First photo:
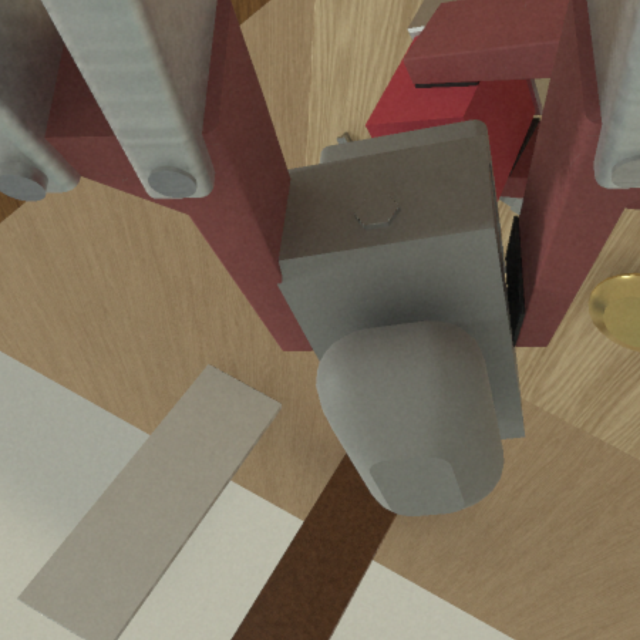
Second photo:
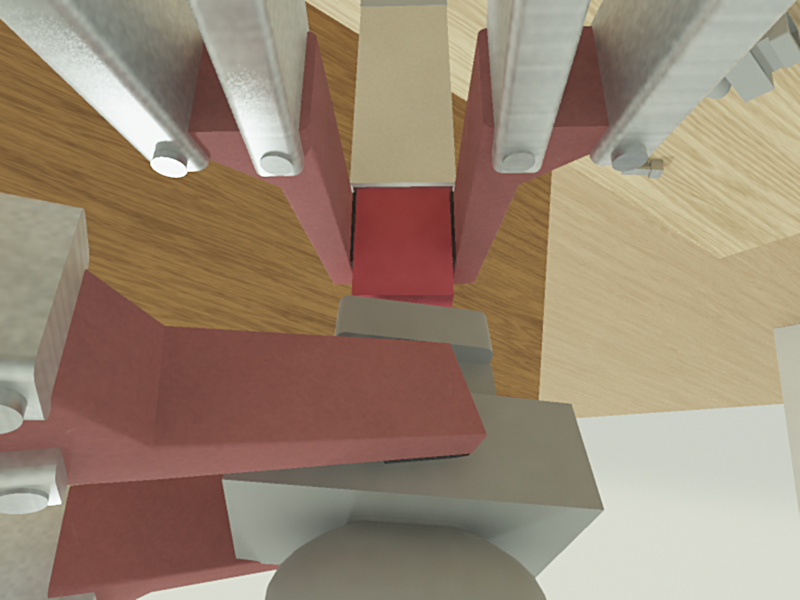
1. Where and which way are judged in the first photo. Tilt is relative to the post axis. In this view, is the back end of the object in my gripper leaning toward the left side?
No
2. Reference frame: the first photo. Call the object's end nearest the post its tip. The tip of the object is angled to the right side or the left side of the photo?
It is angled to the left side.
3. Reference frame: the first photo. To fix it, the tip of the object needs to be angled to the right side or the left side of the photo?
It needs to be angled to the right side.
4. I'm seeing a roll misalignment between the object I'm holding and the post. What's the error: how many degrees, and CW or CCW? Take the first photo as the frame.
11° CW
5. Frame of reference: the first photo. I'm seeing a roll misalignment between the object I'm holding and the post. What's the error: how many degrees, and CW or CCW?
11° CW
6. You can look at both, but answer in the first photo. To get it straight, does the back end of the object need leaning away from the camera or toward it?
Away from the camera
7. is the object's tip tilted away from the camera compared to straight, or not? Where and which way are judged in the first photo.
yes
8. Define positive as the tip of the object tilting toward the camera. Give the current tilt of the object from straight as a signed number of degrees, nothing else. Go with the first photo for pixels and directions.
-15
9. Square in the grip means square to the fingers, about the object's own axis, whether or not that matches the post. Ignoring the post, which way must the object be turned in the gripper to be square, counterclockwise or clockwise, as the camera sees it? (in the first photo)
It must be turned clockwise in the gripper.
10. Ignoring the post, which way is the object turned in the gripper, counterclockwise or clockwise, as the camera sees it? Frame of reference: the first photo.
It's turned counterclockwise in the gripper.
